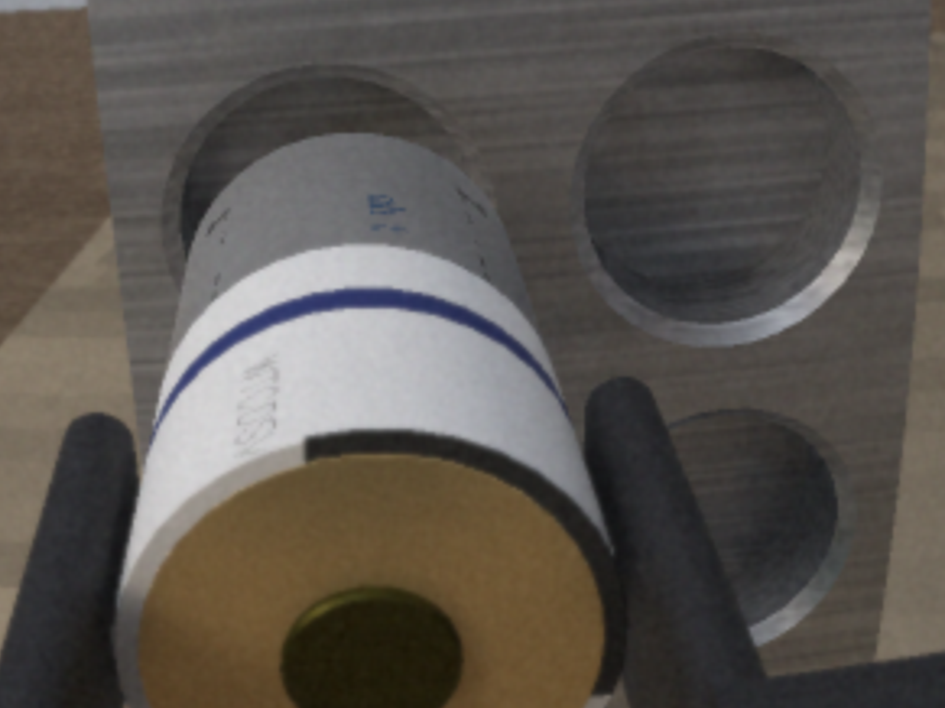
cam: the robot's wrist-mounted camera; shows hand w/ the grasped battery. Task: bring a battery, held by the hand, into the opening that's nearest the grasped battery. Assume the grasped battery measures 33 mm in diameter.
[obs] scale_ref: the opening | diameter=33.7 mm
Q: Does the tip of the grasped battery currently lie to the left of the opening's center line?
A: No

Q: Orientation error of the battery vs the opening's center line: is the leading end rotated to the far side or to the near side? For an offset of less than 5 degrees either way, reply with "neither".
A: neither
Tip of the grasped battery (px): (350, 290)
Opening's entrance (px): (328, 226)
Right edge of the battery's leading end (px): (515, 280)
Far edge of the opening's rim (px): (335, 362)
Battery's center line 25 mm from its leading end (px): (357, 403)
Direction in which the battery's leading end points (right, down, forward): [0.09, -0.27, 0.96]
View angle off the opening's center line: 20 degrees
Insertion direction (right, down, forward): [0.09, -0.27, 0.96]
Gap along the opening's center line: 19.6 mm
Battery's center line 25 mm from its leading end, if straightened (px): (357, 403)
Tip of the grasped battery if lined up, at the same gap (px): (331, 294)
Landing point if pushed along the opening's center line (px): (346, 222)
